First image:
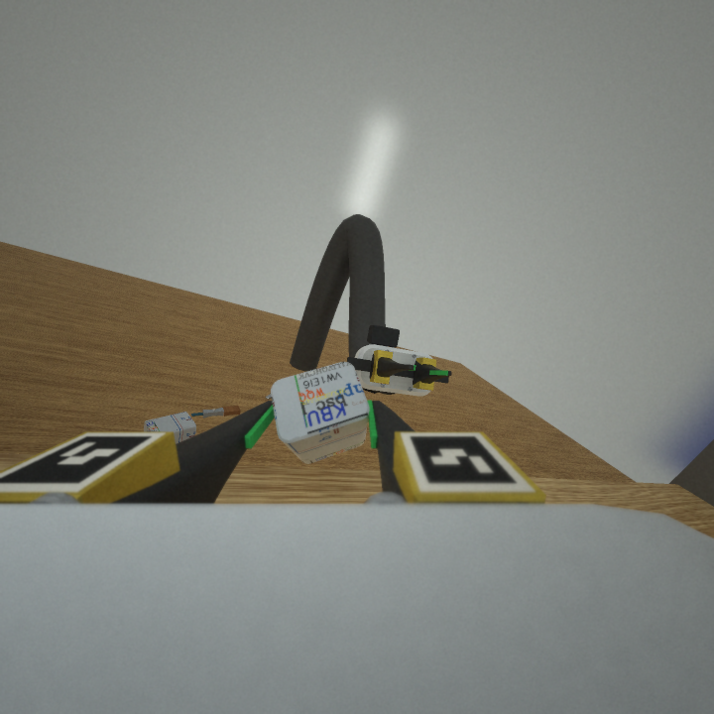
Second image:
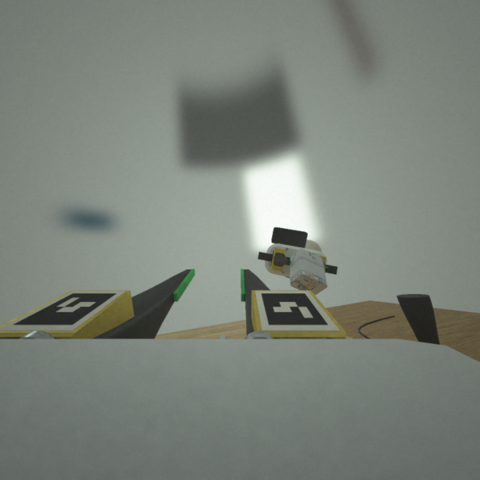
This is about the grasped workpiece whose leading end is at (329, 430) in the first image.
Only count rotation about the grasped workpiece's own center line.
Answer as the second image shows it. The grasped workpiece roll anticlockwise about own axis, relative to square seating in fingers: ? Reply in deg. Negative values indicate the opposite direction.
-19
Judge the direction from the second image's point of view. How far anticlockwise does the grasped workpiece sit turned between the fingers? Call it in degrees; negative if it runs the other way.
-19
